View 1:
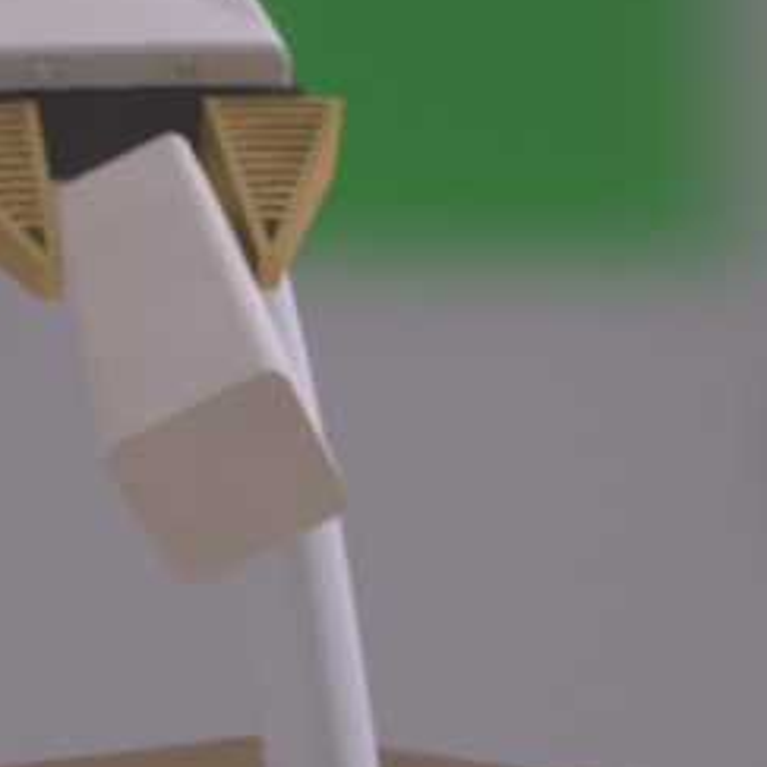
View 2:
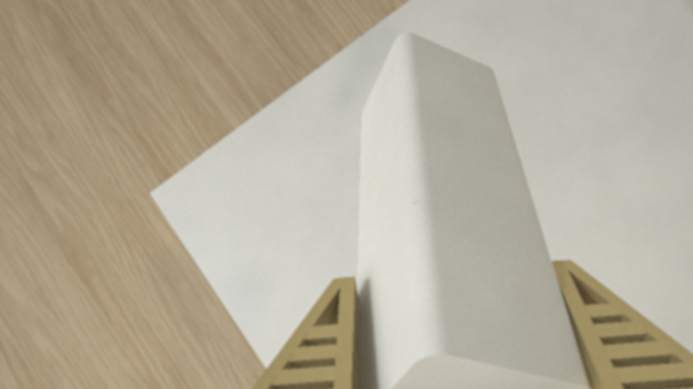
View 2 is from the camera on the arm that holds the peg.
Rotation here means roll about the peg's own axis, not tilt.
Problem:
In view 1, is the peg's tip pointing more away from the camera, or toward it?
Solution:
Toward
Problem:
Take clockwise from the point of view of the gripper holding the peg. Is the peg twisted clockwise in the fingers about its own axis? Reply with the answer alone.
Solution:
Yes
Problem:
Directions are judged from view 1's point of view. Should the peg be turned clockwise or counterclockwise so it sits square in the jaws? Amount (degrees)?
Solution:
Clockwise, 28°
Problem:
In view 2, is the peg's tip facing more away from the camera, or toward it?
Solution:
Away
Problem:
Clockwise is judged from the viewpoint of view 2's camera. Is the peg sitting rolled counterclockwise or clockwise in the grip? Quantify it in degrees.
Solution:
Clockwise, 28°
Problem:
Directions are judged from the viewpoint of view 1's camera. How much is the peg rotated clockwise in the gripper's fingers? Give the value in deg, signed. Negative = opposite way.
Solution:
-28
